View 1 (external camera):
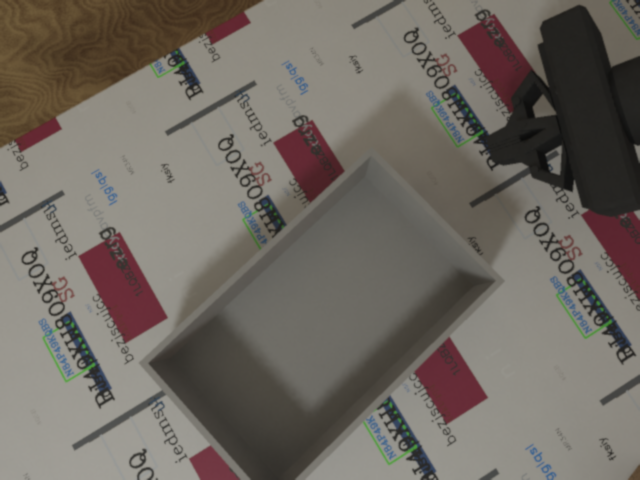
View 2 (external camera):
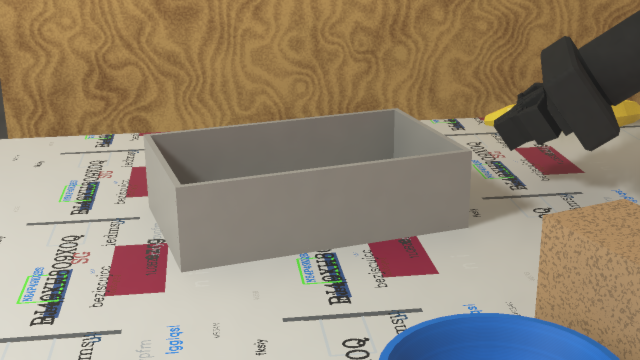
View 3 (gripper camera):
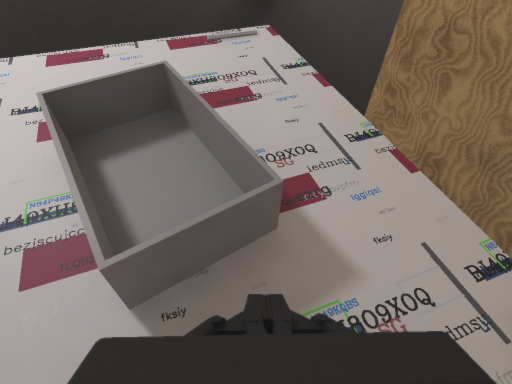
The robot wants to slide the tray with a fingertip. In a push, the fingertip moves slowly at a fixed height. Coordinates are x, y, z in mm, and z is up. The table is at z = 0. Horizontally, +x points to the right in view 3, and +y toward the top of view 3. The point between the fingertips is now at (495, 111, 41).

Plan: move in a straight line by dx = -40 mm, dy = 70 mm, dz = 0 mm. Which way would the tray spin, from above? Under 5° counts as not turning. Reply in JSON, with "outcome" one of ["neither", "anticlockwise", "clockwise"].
{"outcome": "neither"}

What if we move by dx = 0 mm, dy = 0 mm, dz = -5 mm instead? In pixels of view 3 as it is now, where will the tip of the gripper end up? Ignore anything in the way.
(264, 317)

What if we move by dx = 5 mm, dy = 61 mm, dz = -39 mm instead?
(267, 248)
